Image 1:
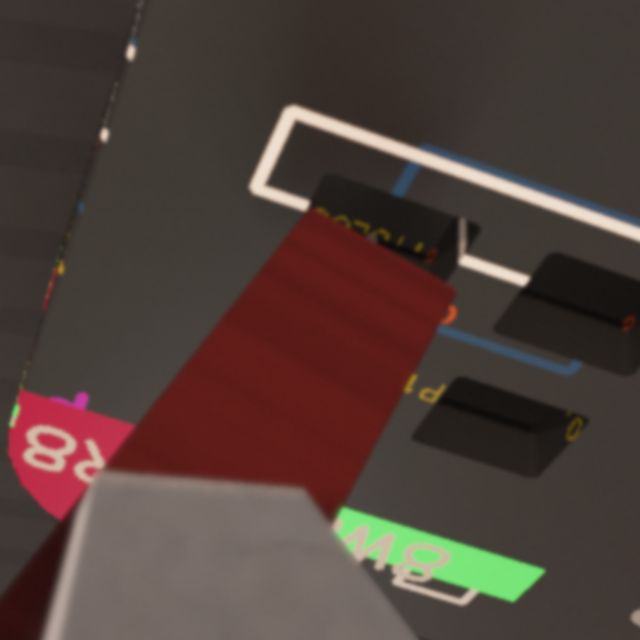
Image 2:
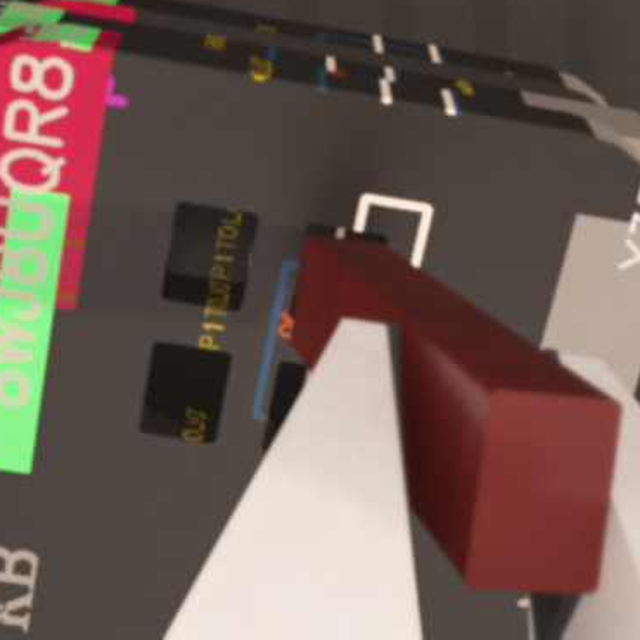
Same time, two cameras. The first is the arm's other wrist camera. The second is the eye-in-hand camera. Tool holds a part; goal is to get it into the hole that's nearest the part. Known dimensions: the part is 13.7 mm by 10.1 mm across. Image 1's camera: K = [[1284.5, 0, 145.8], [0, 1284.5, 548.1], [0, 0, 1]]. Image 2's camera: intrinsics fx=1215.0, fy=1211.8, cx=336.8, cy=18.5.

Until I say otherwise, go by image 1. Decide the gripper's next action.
Swing the part's rear end 14° to the right and 15° away from the viewer, pivoting on its tip. Move the part 1 mm to the right. Then guide it straight in.
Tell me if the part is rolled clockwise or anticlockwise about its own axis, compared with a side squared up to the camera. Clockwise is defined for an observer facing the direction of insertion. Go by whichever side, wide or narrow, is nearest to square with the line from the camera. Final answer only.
anticlockwise
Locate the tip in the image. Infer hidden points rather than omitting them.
x=356, y=296
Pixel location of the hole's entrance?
x=378, y=244
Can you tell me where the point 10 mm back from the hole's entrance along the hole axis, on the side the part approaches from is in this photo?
x=372, y=327
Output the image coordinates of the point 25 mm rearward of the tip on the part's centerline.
x=249, y=460
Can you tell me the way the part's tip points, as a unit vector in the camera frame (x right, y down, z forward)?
[0.41, -0.59, 0.70]
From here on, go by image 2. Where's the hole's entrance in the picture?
x=337, y=278
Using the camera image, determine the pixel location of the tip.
x=337, y=294
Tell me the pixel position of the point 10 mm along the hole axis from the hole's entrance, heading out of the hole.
x=339, y=319
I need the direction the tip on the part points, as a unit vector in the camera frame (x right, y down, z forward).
[-0.22, 0.01, 0.97]
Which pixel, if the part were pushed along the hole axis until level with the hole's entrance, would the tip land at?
x=336, y=267
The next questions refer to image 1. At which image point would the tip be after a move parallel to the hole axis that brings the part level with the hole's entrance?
x=361, y=242
